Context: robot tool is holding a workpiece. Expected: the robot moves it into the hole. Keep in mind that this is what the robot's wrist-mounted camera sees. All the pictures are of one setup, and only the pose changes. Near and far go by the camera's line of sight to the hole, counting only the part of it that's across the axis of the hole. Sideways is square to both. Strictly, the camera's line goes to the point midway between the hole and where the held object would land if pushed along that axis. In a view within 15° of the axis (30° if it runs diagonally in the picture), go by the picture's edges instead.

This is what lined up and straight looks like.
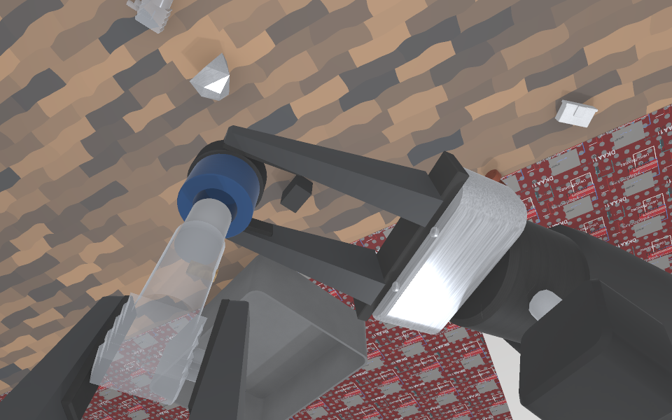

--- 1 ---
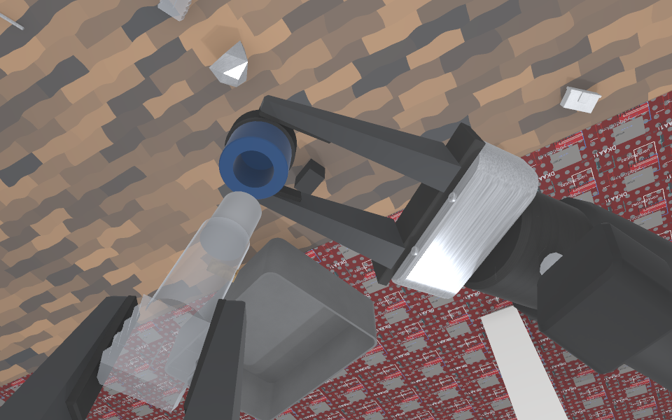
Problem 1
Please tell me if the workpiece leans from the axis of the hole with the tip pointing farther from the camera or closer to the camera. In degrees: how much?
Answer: Closer, 8.3 deg
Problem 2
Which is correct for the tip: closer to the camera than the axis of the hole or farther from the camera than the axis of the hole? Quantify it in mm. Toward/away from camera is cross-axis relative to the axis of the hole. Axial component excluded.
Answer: Farther, 2.3 mm
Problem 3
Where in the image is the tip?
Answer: (242, 207)
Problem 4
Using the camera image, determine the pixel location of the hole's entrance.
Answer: (253, 169)
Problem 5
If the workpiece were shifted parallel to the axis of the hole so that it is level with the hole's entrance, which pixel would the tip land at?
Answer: (253, 175)
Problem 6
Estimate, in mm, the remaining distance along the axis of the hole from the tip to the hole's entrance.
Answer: 26.2 mm

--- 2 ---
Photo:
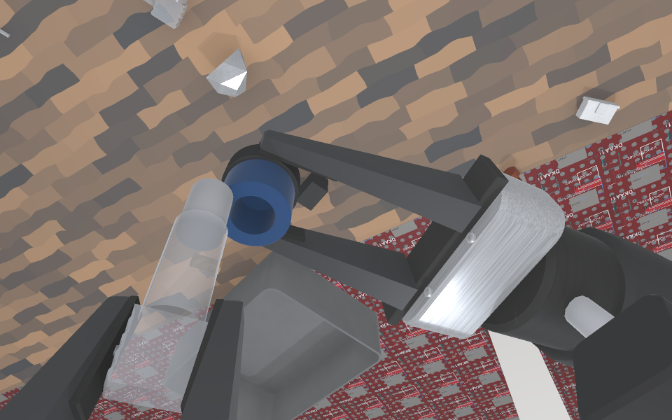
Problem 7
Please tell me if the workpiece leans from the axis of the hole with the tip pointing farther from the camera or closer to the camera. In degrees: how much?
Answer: Closer, 10.5 deg
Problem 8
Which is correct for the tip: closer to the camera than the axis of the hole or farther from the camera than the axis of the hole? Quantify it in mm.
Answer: Closer, 4.1 mm
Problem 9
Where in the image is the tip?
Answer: (212, 193)
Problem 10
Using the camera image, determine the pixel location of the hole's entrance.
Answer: (252, 215)
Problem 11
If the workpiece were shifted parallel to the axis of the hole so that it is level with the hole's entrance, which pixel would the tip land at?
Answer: (213, 191)
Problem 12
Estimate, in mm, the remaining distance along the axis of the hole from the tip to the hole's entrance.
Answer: 1.5 mm

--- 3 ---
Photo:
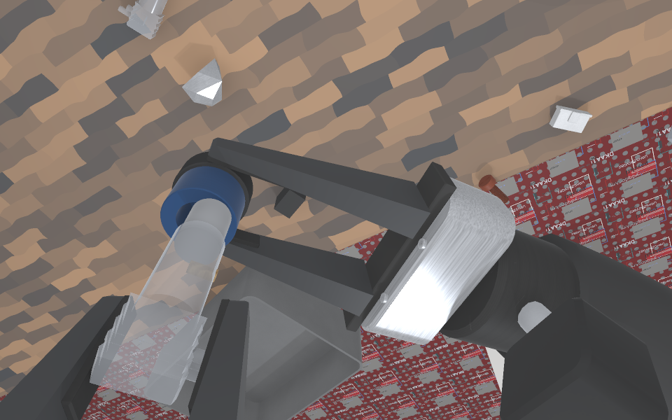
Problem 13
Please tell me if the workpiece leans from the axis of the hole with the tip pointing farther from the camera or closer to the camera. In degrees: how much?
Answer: 0.0 deg
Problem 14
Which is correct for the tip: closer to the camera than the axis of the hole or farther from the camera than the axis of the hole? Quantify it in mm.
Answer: Closer, 5.9 mm
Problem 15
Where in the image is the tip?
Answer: (211, 215)
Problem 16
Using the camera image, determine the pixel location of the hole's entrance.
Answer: (198, 221)
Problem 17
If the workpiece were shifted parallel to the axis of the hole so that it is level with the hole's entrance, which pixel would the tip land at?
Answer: (212, 213)
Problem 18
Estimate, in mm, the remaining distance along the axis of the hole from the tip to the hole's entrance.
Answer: 1.4 mm

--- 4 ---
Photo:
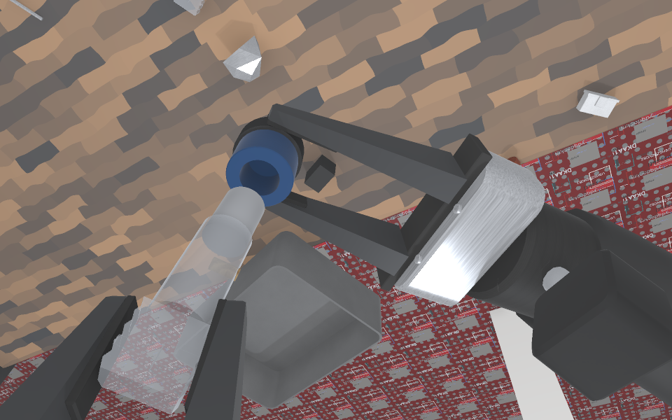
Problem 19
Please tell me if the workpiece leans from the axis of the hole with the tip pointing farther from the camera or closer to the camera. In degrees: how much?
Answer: Closer, 9.3 deg
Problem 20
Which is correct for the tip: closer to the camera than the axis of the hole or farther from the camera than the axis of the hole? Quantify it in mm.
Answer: Closer, 4.7 mm
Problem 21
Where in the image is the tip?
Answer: (245, 202)
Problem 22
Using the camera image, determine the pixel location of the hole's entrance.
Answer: (259, 178)
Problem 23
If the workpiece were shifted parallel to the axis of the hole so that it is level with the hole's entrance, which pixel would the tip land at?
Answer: (259, 167)
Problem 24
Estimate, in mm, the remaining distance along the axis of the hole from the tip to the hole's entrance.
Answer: 27.3 mm

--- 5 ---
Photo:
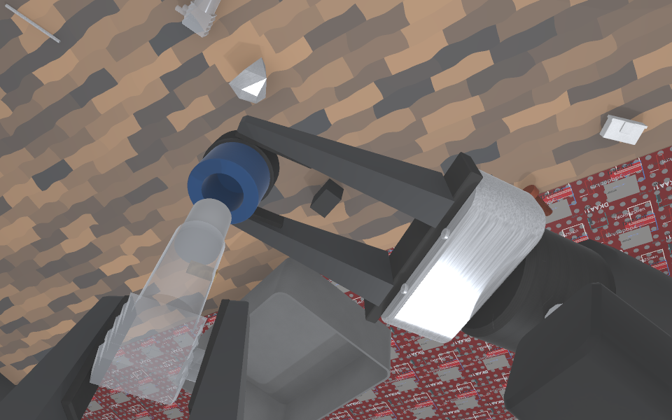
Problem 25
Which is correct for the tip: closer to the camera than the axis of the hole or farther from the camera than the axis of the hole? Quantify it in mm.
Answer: Farther, 2.6 mm
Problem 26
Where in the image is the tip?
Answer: (211, 215)
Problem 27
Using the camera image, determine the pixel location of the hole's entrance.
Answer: (222, 193)
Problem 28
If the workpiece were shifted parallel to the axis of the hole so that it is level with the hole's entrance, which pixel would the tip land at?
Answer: (222, 200)
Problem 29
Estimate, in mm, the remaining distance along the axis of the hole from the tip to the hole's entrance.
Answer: 11.7 mm

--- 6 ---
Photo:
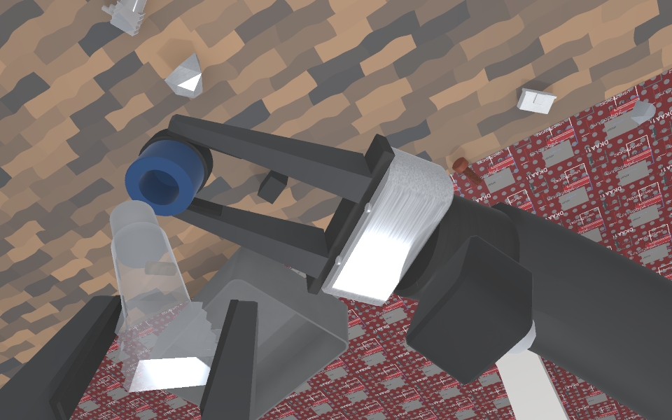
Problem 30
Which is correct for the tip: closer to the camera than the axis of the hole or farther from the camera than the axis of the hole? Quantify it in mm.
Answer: Closer, 5.2 mm
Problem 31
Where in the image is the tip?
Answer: (132, 217)
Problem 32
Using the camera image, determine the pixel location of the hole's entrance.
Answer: (159, 187)
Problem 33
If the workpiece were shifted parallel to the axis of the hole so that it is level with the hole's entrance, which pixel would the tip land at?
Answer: (162, 177)
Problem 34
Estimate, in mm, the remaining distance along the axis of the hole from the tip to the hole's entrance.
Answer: 31.4 mm

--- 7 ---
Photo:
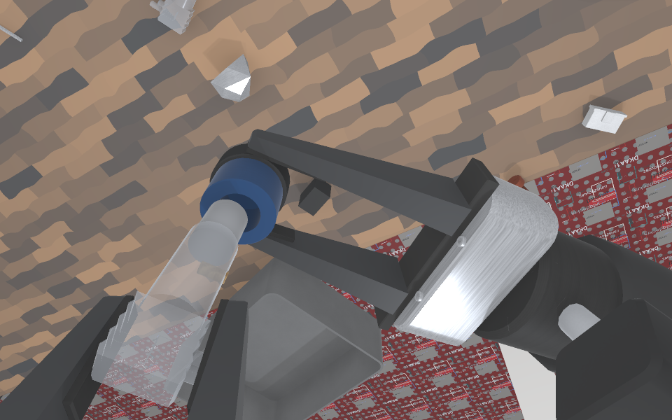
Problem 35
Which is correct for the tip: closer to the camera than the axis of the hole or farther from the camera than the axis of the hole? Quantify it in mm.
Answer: Farther, 1.7 mm
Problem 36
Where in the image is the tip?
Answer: (228, 216)
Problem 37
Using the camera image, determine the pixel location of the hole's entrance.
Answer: (237, 213)
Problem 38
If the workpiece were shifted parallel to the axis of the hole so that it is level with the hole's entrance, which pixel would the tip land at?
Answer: (229, 214)
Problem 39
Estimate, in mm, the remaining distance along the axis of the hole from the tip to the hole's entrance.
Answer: 1.3 mm
